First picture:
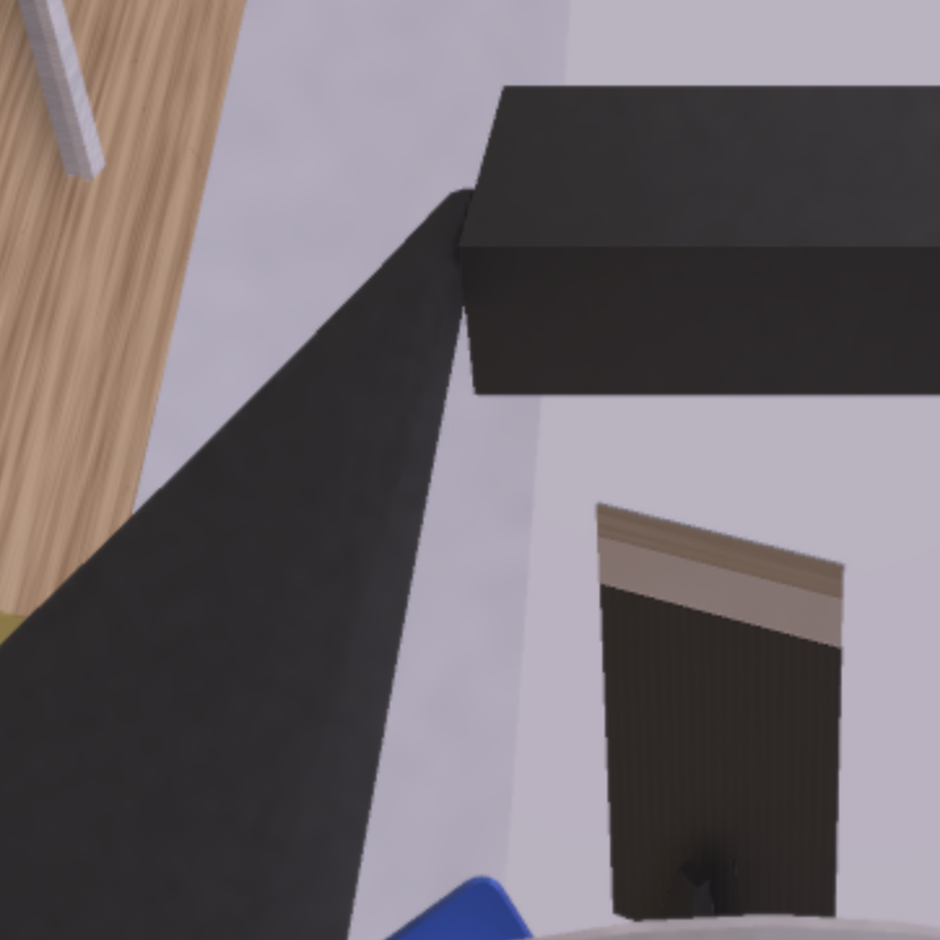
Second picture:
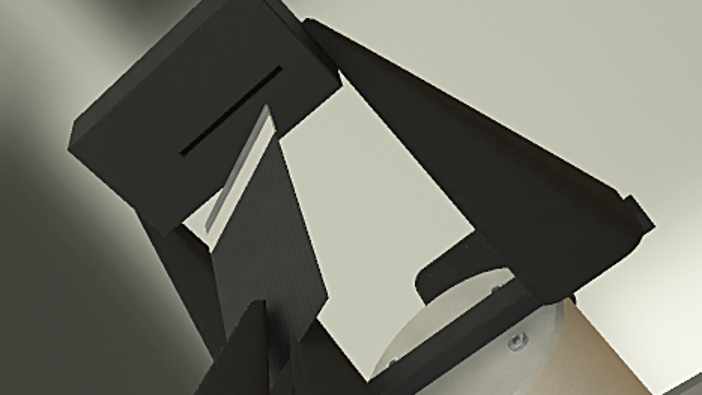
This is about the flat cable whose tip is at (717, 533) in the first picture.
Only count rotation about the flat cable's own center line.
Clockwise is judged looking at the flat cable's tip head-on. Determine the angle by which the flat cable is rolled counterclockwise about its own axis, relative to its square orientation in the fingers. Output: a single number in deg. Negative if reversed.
29
